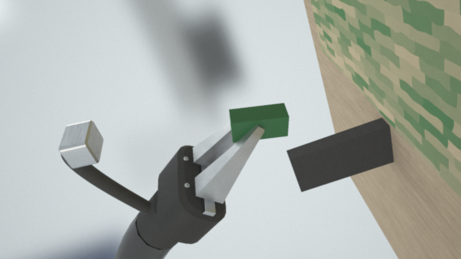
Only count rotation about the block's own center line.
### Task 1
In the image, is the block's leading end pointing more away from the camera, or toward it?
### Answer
toward
